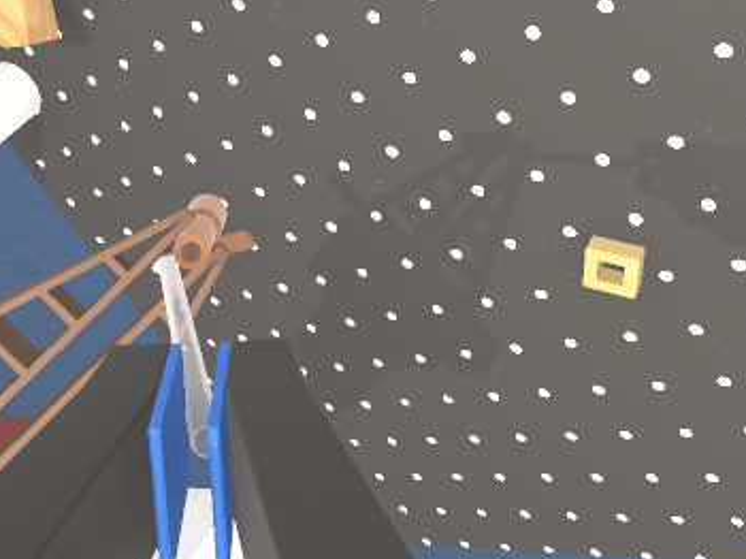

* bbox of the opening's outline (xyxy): [179, 241, 201, 262]
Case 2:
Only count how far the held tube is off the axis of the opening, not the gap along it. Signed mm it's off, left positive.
6 mm
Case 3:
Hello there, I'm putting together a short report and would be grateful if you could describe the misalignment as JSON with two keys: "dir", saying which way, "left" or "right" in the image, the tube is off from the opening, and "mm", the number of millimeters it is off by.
{"dir": "left", "mm": 6}
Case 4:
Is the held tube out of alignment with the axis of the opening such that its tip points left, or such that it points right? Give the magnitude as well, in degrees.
left, 9°
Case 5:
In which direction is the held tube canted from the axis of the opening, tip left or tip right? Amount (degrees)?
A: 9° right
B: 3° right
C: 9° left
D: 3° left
C
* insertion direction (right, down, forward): [0.02, -0.19, 0.98]
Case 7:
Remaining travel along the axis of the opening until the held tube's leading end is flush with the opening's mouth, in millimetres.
Hard to tell from nearly end-on: about 0 to 7 mm. A look from the side would settle it.
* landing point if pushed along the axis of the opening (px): [169, 263]
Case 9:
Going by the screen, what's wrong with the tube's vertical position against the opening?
It's low
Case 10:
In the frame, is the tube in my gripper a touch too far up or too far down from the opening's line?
down
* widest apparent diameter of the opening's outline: 22 px
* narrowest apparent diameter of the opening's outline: 21 px
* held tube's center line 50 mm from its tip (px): [179, 317]
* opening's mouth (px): [190, 252]
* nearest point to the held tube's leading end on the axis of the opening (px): [189, 254]
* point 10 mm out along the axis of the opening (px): [187, 260]
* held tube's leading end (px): [168, 266]
